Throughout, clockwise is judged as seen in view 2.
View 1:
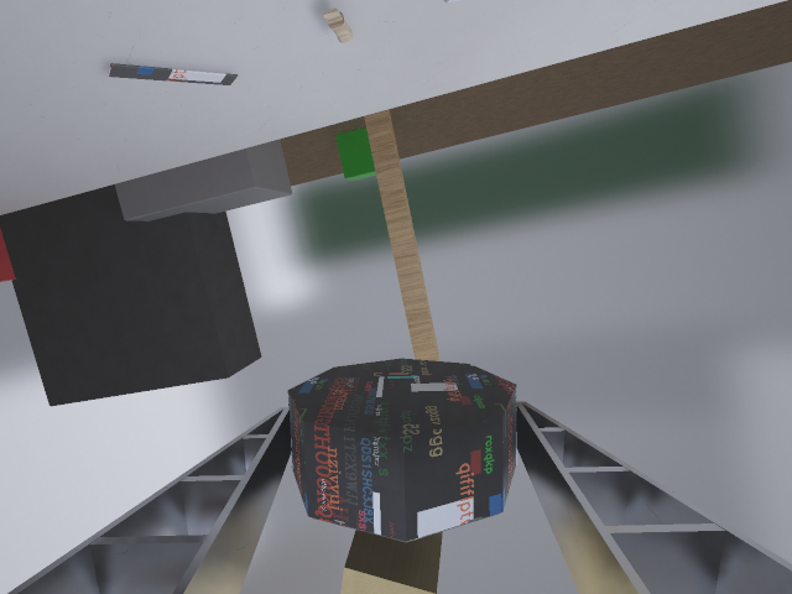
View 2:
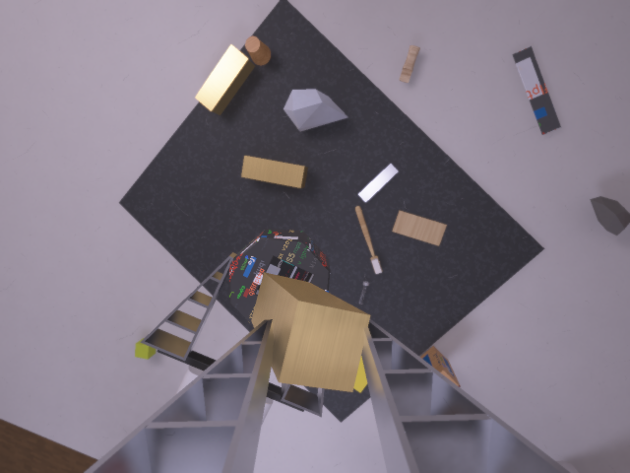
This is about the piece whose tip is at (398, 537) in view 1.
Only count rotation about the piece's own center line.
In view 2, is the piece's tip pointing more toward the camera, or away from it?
away

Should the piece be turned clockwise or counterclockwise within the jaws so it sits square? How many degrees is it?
15.9 degrees counterclockwise

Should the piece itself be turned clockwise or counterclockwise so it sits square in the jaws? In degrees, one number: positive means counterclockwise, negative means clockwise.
15.9
